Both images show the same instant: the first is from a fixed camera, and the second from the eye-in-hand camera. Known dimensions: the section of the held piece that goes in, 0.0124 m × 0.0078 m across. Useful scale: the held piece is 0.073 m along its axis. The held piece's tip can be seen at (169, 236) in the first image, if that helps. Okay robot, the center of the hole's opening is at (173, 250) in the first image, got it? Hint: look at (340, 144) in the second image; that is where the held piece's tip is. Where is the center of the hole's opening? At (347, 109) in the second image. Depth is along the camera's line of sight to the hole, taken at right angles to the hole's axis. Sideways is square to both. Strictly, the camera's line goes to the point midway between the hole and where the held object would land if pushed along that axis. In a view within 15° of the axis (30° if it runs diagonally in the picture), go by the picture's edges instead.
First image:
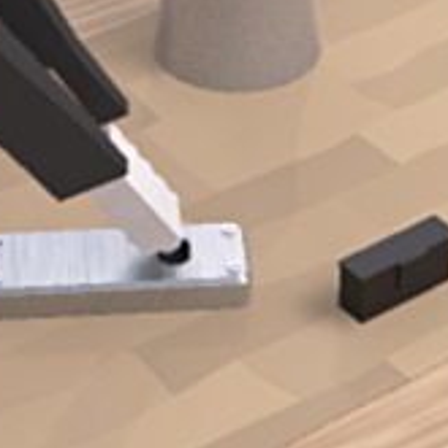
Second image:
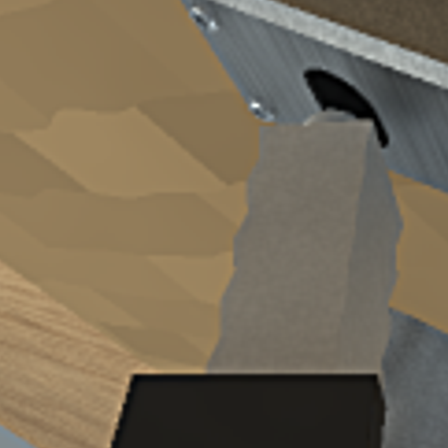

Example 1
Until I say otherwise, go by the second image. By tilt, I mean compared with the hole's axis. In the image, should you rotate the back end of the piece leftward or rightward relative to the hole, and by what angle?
Leftward, 18°
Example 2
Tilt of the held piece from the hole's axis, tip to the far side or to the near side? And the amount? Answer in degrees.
26° to the far side
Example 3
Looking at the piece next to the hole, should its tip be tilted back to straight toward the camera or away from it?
Its tip should be tilted back toward the camera.
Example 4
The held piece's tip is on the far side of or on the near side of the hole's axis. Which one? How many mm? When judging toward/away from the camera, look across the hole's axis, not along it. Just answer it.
0.6 mm to the far side
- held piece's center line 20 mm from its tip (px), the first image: (136, 200)
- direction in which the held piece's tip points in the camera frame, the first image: [0.50, 0.53, 0.68]
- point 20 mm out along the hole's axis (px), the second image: (256, 235)
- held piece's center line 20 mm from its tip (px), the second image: (319, 269)
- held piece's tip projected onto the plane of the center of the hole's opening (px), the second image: (358, 119)
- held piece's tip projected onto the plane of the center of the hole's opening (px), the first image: (169, 247)
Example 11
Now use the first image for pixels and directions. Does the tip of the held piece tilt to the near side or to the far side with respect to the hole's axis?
far side
